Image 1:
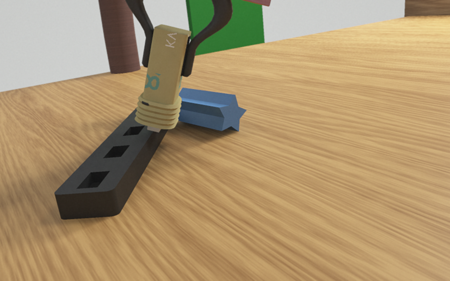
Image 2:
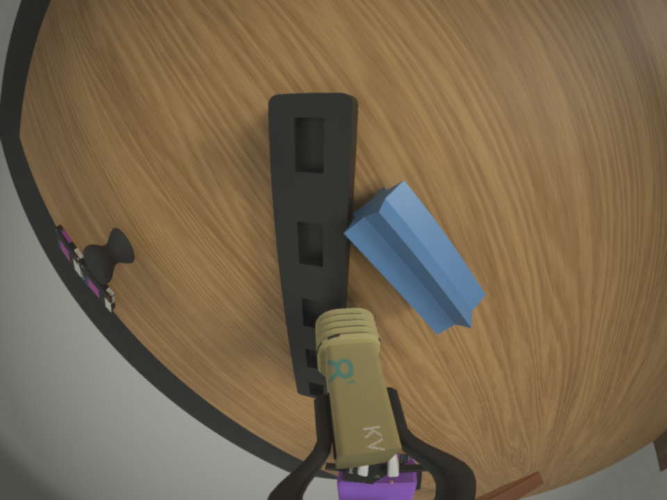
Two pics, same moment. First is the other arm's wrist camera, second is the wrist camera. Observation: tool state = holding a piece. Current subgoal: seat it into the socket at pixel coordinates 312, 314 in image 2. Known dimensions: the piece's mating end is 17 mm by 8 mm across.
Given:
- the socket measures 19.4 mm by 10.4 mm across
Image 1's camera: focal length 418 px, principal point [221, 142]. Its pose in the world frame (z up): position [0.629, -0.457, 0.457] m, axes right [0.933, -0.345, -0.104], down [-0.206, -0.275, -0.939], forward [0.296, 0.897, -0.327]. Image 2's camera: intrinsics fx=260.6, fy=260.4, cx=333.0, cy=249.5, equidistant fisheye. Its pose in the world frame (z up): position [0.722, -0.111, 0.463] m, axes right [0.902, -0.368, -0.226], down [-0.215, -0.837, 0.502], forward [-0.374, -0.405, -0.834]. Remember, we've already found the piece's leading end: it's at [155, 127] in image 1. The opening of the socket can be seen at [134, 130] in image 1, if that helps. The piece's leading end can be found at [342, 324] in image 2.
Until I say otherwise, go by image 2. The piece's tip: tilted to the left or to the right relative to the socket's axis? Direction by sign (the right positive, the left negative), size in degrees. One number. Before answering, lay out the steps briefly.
Tip at [342, 324]
50 mm back along its center line: [359, 423]
If it were straight, that would be at [313, 420]
The difference has a component of 44.3 px to the right
At about 2.77 px/mm, that's 44.3 / 2.77 = 16.0 mm
Its tail end leans asin(16.0 / 50) = 19° that way, so its tip points to the left
So: -19
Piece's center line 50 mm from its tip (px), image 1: [169, 53]
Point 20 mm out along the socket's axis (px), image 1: [128, 101]
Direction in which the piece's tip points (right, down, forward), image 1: [-0.22, 0.91, 0.35]
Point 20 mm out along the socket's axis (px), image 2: [299, 345]
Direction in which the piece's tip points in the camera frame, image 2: [-0.10, -0.53, 0.84]
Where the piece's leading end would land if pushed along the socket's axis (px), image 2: [343, 321]
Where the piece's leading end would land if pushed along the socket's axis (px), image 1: [156, 129]
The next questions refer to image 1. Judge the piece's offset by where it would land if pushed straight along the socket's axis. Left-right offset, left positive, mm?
-14.4 mm
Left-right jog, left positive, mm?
14.4 mm
